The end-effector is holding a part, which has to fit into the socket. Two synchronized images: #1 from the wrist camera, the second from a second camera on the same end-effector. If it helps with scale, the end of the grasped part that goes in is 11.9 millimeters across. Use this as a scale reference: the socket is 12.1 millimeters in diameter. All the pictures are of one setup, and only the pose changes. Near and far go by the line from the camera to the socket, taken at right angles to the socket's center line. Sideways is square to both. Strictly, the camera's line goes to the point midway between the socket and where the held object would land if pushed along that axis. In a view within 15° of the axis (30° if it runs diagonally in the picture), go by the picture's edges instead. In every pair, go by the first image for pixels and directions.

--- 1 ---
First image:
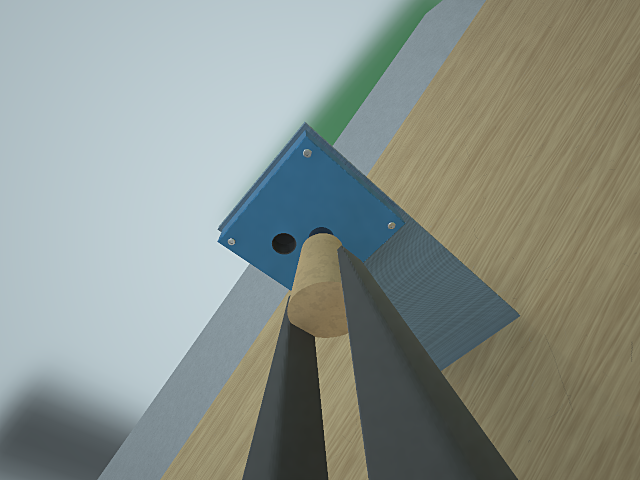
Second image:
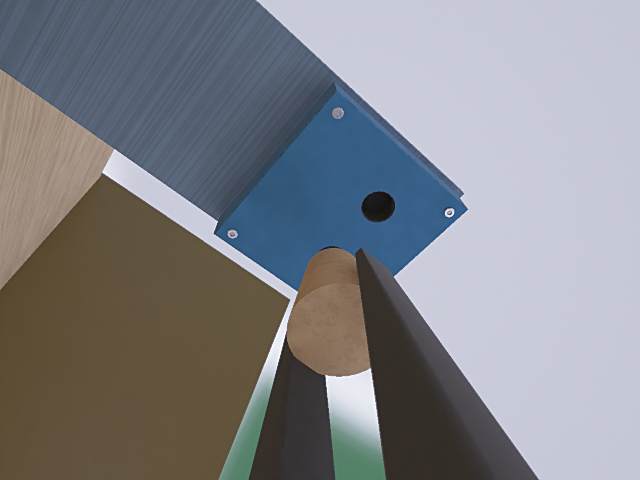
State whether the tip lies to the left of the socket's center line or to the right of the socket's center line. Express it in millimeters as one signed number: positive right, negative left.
18.6
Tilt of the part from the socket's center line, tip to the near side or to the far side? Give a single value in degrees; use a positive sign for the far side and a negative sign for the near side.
-7.1
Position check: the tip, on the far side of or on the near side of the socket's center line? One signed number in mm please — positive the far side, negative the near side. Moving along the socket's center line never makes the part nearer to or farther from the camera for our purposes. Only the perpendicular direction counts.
-13.1
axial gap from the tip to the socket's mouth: 17.4 mm

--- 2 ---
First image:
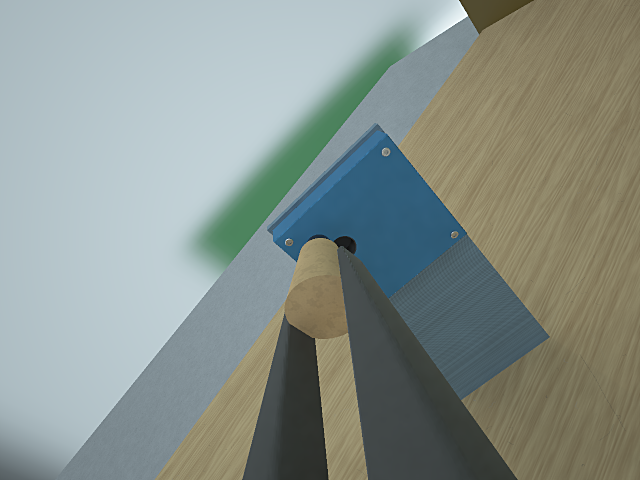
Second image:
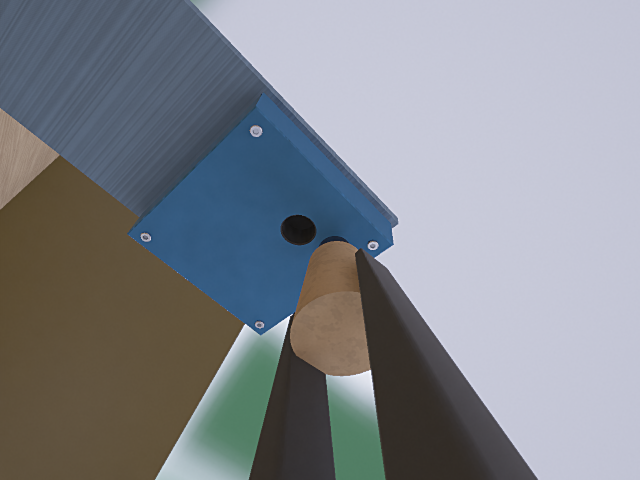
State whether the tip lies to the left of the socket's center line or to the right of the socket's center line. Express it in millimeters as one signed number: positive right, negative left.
-10.7
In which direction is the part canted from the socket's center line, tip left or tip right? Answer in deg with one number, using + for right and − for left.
6.5
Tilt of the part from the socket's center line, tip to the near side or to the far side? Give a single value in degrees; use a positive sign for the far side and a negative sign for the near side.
-2.8
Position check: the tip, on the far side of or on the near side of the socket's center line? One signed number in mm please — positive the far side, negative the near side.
-9.3
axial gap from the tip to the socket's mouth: 4.8 mm
